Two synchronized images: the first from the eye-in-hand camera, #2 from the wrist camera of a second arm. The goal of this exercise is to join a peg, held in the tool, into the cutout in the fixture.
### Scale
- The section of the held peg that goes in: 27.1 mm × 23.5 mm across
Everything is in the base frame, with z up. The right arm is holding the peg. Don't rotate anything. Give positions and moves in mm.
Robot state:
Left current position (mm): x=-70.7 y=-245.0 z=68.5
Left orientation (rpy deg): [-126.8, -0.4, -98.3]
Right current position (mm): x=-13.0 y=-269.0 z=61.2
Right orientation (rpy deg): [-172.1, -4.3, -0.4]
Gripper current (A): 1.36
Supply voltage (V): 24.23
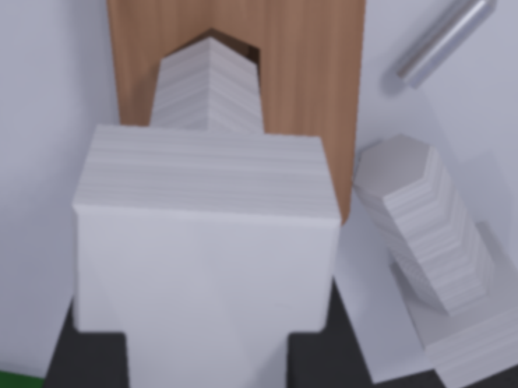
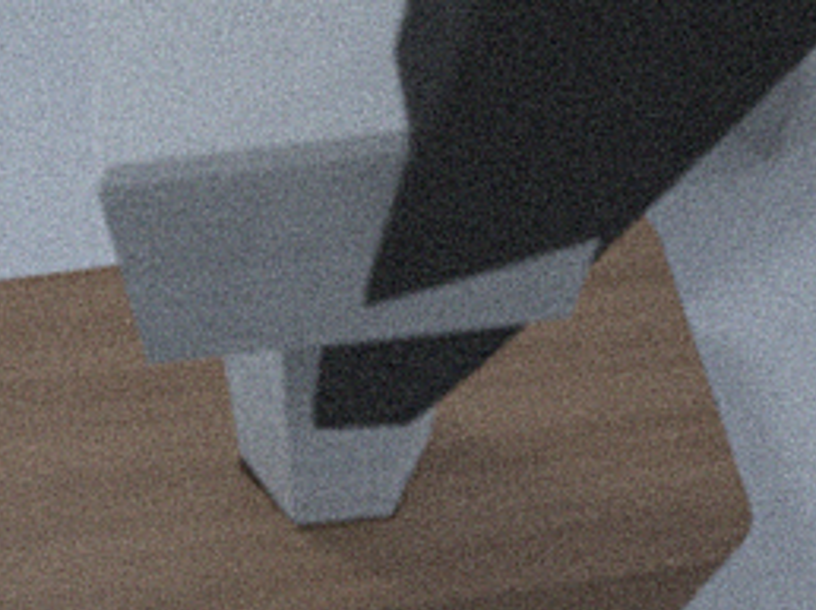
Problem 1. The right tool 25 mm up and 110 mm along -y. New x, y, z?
x=-13.0 y=-379.0 z=86.2
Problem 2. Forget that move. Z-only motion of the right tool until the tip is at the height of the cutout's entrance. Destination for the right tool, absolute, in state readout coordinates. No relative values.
x=-13.0 y=-269.0 z=55.9
